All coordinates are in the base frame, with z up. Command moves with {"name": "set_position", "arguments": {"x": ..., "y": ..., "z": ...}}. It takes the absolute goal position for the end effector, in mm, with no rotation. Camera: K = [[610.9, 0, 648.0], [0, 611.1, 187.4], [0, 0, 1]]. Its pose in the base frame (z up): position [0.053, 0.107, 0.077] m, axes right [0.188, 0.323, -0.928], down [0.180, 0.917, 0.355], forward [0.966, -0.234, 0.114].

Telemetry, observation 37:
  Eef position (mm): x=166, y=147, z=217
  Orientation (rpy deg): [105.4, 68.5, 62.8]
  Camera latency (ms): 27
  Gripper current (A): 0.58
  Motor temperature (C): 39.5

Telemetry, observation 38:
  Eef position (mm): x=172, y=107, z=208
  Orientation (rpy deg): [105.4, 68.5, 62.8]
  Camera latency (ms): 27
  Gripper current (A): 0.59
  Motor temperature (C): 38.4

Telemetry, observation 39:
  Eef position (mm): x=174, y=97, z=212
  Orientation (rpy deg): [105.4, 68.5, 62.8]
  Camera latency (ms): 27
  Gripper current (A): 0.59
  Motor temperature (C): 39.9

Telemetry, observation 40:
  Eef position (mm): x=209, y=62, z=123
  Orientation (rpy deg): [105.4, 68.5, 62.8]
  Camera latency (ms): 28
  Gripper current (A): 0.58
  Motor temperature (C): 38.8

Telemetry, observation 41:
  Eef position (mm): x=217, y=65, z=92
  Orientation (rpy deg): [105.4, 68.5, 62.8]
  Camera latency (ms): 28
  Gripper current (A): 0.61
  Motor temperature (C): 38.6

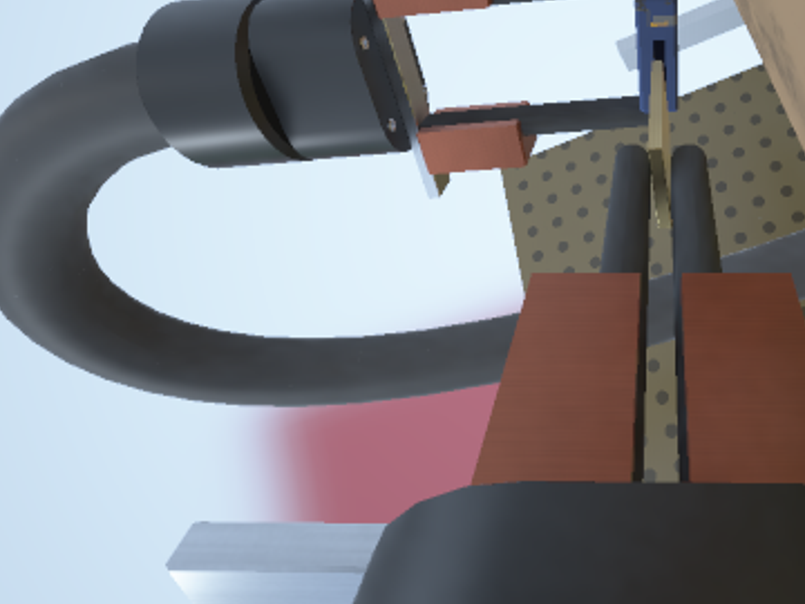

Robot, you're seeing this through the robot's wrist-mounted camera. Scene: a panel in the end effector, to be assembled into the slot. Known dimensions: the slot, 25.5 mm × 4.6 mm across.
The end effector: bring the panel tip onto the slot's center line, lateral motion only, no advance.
{"name": "set_position", "arguments": {"x": 217, "y": 65, "z": 92}}
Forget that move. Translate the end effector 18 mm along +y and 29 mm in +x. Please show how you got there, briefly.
Now at x=217, y=65, z=92
Move by x=29, y=18, z=0
x: 217 + 29 = 246
y: 65 + 18 = 83
z: 92 + 0 = 92
=> {"name": "set_position", "arguments": {"x": 246, "y": 83, "z": 92}}
